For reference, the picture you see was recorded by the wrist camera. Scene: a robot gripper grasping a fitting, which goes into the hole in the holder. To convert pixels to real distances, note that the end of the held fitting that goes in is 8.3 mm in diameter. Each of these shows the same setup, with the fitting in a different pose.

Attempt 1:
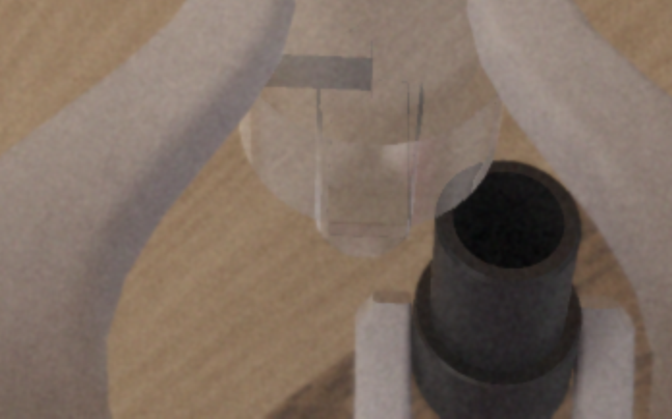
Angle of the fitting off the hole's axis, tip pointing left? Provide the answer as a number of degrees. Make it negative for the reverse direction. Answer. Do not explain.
+1.9
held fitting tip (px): [363, 216]
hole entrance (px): [508, 218]
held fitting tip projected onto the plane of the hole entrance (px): [363, 218]
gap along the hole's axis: 0.3 mm

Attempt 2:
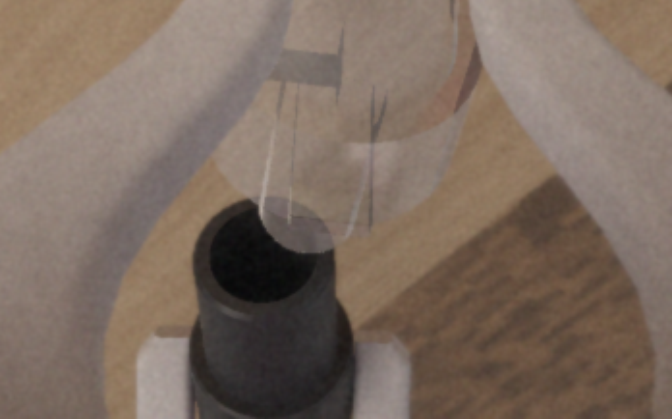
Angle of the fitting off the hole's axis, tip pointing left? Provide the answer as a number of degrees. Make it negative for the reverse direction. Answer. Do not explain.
+8.7
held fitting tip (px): [307, 212]
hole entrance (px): [263, 253]
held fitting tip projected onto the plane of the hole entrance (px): [308, 244]
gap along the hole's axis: 4.9 mm

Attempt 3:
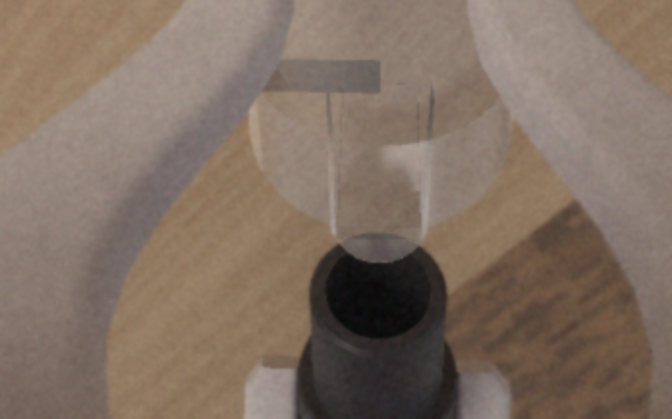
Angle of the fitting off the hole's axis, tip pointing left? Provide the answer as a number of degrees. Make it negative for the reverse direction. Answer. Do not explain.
0.0
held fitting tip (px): [378, 221]
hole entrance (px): [378, 290]
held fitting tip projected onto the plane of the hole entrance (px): [378, 290]
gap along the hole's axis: 10.6 mm

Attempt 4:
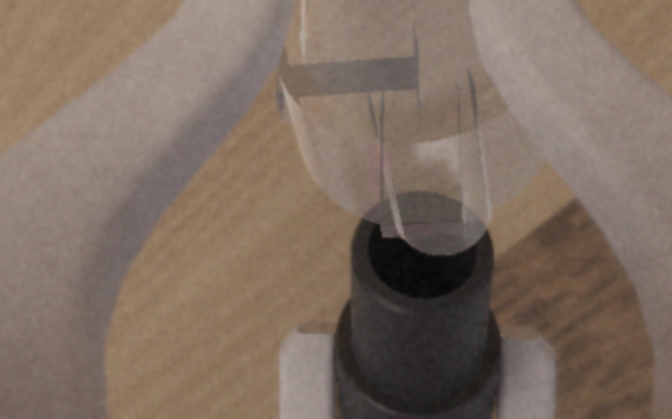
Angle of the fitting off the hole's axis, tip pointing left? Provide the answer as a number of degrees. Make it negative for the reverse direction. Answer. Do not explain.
-7.8
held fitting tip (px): [442, 213]
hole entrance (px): [422, 249]
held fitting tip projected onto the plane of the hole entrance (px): [441, 240]
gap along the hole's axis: 4.0 mm

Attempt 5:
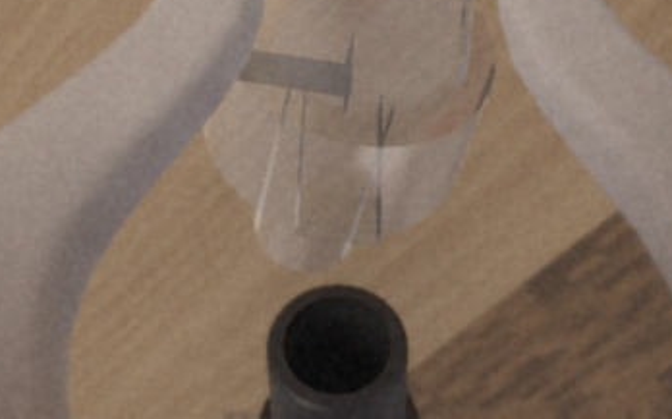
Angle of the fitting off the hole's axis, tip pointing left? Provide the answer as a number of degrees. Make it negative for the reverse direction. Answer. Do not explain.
+11.5
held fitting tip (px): [303, 230]
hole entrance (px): [337, 343]
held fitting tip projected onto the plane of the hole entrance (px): [307, 316]
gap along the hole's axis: 12.5 mm

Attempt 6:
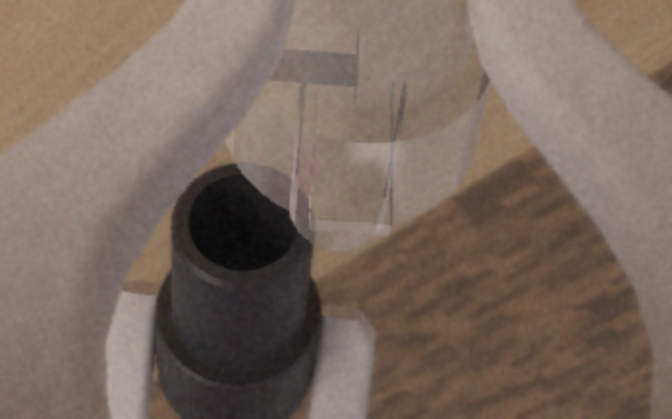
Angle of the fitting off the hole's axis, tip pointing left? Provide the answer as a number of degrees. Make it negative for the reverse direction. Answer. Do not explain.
0.0
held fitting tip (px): [337, 209]
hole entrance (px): [243, 221]
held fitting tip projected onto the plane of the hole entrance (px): [335, 221]
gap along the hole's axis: 1.9 mm

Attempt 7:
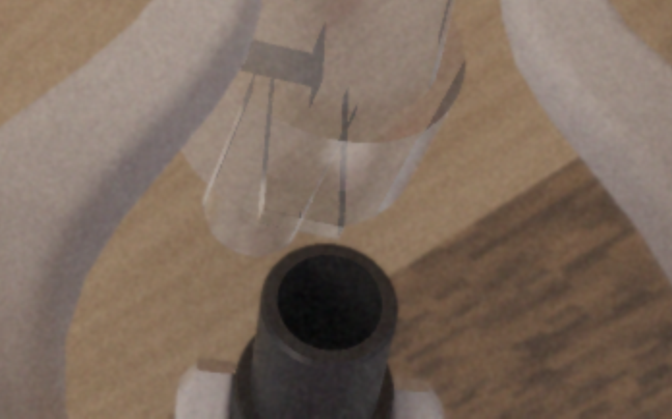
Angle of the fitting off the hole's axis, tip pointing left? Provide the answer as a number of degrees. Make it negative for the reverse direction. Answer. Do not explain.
+11.1
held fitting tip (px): [250, 213]
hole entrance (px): [329, 301]
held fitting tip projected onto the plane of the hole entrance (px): [241, 292]
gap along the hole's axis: 12.0 mm
